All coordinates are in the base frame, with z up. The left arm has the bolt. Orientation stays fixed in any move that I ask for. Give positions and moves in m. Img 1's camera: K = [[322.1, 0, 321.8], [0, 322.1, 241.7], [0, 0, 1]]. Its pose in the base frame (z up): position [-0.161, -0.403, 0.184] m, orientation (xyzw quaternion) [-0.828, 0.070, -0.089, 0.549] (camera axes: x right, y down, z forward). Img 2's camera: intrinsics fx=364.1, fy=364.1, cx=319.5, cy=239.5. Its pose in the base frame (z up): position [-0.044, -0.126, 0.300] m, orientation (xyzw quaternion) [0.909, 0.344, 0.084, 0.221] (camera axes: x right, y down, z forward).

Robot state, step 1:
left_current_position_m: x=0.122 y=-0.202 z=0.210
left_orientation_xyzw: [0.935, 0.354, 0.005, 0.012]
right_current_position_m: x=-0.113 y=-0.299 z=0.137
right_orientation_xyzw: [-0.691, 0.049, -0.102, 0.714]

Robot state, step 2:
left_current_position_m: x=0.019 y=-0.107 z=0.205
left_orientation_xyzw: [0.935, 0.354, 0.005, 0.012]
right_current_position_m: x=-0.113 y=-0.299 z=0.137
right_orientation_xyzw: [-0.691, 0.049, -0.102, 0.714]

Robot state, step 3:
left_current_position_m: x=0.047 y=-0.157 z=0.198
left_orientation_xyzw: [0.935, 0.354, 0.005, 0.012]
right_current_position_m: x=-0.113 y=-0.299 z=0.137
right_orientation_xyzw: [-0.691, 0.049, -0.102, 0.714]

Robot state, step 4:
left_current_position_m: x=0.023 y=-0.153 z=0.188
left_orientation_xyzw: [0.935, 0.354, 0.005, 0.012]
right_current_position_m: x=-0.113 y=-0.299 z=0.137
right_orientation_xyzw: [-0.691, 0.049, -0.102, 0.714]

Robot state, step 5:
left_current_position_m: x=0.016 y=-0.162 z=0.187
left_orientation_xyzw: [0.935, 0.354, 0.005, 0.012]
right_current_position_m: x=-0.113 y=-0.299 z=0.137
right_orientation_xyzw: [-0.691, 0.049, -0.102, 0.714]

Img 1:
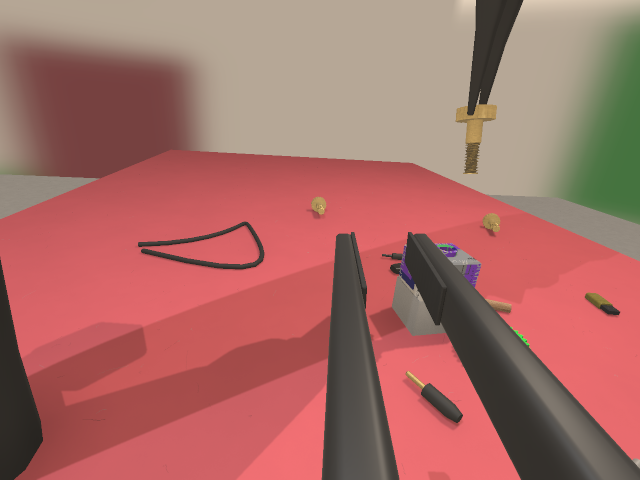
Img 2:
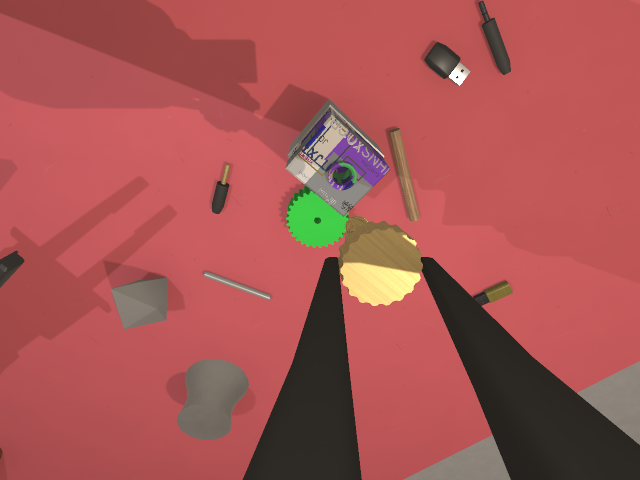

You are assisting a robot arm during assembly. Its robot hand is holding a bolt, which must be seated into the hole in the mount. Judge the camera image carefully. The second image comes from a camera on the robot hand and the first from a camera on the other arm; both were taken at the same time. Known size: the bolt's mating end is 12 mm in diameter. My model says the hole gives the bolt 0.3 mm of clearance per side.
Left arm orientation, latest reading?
[0.935, 0.354, 0.005, 0.012]
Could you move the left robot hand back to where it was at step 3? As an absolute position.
x=0.047 y=-0.157 z=0.198
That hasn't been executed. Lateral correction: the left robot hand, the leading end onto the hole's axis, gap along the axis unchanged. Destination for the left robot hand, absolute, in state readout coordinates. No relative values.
x=0.011 y=-0.161 z=0.187
